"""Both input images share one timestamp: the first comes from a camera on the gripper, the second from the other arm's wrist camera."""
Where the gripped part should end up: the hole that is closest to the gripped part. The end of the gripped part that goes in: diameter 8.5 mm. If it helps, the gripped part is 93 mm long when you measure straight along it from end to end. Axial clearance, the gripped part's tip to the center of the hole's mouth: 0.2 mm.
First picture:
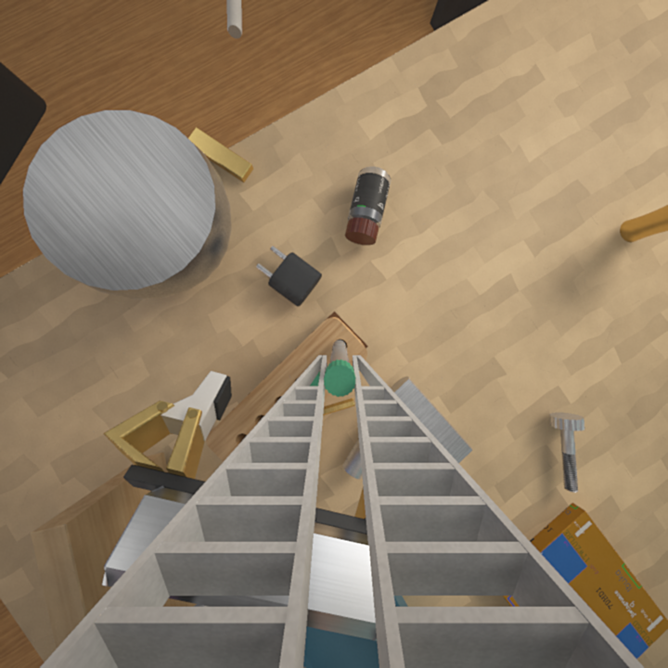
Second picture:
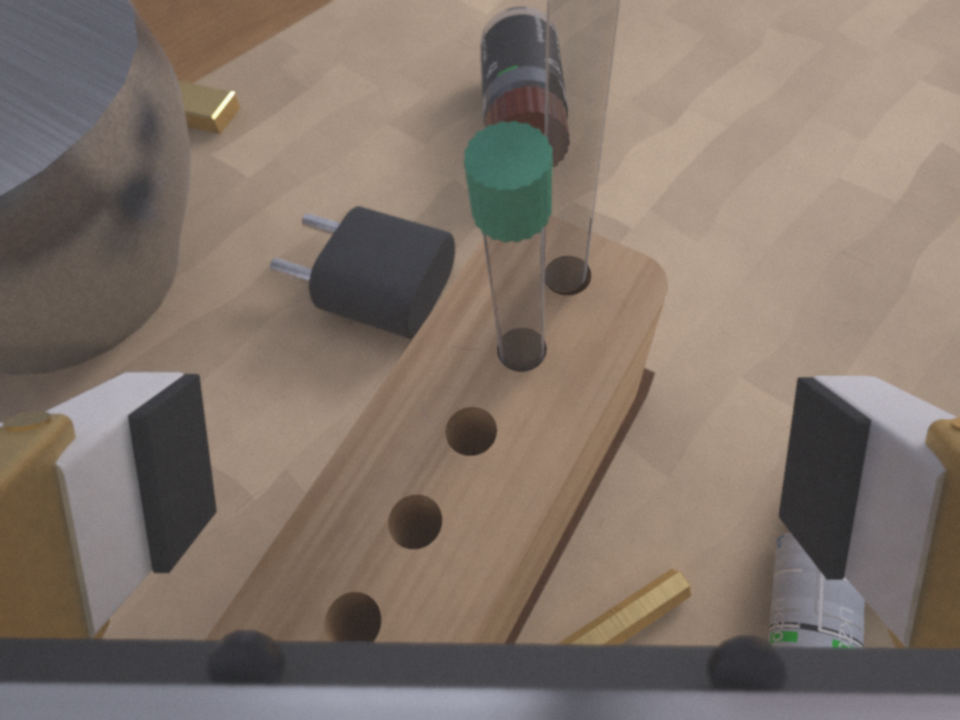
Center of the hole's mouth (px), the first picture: [340, 346]
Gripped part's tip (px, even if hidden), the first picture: [339, 346]
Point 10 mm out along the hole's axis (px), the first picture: [340, 347]
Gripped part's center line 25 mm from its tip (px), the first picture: [339, 351]
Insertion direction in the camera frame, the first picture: [0.01, -0.06, 1.00]
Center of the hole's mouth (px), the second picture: [567, 275]
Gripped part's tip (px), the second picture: [564, 275]
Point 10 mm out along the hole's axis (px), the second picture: [569, 245]
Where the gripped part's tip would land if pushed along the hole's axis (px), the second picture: [564, 275]
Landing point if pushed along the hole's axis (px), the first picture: [339, 346]
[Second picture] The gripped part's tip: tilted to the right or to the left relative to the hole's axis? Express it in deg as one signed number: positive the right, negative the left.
-1
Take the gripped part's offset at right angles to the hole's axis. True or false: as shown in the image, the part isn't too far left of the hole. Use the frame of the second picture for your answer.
False
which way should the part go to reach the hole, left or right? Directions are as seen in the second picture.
right
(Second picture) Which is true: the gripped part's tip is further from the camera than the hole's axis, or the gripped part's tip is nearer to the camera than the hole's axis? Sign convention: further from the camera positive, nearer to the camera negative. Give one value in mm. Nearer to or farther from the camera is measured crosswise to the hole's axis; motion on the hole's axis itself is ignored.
0
